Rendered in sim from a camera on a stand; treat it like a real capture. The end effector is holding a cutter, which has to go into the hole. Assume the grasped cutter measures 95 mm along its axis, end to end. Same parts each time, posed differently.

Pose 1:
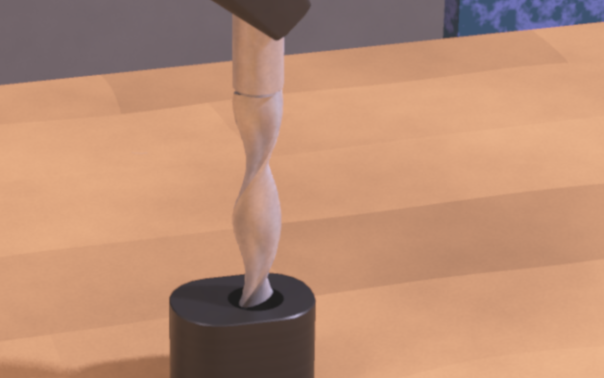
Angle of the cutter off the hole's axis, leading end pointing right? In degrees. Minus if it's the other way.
0
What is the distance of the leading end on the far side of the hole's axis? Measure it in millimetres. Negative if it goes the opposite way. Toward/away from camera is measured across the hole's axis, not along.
0.0
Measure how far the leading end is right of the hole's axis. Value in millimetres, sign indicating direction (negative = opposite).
0.0
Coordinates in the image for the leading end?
[255, 297]
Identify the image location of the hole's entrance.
[255, 298]
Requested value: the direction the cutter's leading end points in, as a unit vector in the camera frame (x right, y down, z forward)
[0.00, 0.90, 0.44]

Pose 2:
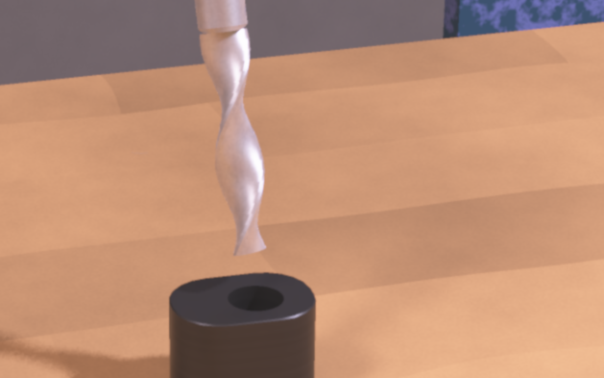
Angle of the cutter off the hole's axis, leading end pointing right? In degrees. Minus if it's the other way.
7
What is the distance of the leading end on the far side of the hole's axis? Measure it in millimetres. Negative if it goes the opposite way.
6.0
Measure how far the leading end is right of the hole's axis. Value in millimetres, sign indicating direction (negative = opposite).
-1.5
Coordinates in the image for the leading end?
[249, 251]
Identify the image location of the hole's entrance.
[255, 298]
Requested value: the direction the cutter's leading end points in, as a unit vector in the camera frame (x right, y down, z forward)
[0.12, 0.98, 0.15]

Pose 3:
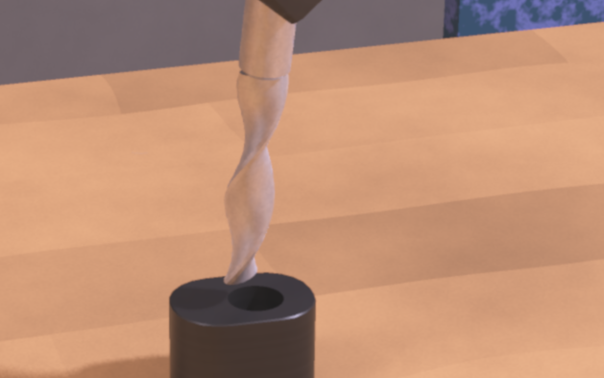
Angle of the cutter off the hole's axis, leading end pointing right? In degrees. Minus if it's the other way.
-5
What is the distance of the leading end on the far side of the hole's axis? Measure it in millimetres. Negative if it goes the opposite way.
-1.7
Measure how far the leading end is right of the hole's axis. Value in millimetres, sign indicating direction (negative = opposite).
-3.6
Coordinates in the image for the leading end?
[240, 275]
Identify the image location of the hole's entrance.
[255, 298]
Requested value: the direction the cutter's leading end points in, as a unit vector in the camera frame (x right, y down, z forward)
[-0.09, 0.86, 0.50]

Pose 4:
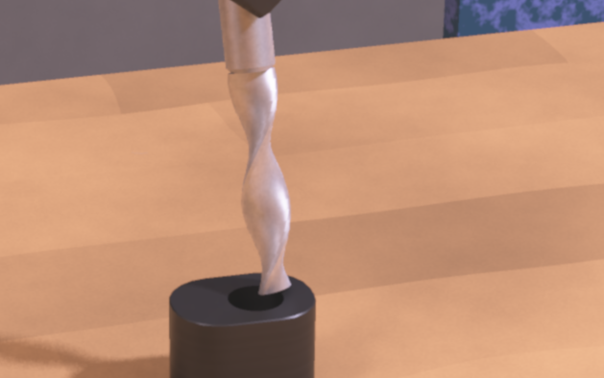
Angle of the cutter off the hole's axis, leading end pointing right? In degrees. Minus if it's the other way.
7
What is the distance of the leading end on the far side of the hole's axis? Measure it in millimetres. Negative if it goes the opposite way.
2.8
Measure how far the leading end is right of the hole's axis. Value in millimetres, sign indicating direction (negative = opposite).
4.5
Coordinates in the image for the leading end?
[274, 288]
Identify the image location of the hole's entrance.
[255, 298]
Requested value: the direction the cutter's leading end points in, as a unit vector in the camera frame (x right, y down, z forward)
[0.11, 0.97, 0.20]

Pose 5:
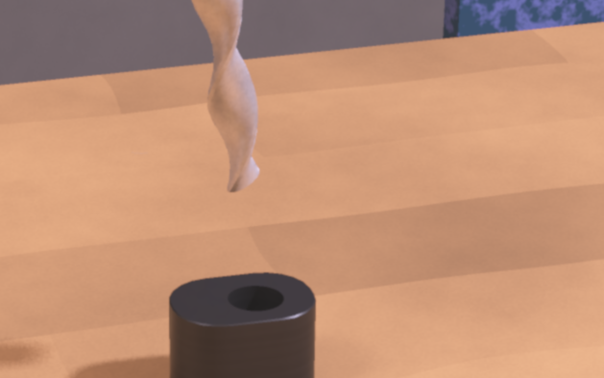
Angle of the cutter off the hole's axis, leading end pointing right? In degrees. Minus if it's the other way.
7
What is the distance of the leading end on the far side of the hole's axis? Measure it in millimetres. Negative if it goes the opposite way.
10.1
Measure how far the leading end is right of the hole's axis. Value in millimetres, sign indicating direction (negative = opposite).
-3.2
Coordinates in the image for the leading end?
[243, 180]
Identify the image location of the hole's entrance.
[255, 298]
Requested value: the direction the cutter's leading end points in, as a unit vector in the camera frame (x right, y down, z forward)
[0.13, 0.82, 0.56]

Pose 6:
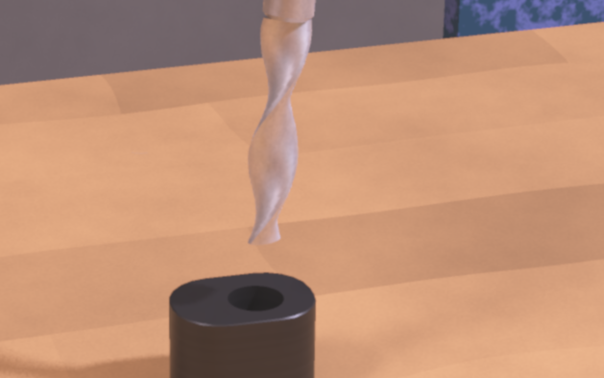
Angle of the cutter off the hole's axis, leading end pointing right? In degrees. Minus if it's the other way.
-5
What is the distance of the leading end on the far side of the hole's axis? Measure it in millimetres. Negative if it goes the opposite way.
-1.2
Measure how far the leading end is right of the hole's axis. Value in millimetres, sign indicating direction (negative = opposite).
1.8
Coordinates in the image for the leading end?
[264, 239]
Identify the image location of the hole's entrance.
[255, 298]
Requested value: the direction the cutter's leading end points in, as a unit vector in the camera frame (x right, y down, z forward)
[-0.10, 0.95, 0.30]
